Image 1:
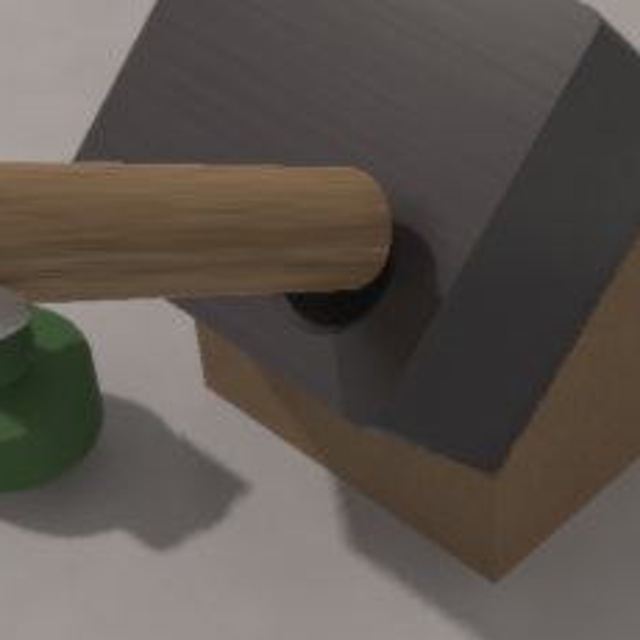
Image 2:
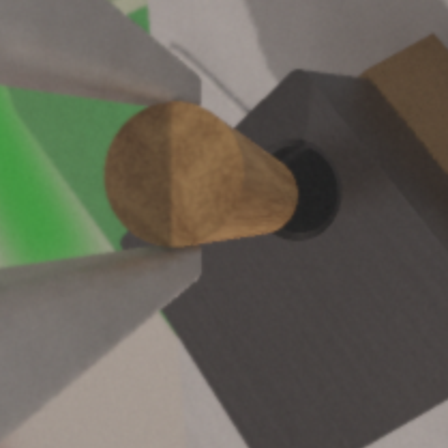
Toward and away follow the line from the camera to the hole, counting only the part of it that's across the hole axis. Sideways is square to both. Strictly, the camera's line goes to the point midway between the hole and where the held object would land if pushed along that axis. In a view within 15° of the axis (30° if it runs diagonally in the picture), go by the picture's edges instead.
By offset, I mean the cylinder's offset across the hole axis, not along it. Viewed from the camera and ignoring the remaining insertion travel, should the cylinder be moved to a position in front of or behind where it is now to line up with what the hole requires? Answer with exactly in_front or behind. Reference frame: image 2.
in_front

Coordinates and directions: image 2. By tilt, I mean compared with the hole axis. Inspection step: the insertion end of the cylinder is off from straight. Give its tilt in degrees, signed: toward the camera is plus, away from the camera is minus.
-21°

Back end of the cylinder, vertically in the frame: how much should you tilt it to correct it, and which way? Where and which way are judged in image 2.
4°, down

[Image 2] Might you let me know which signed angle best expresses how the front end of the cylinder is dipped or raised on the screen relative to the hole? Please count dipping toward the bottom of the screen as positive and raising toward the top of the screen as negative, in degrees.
+4°

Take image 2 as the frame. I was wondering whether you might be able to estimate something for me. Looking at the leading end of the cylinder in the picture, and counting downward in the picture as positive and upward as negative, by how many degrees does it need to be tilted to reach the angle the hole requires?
-4°
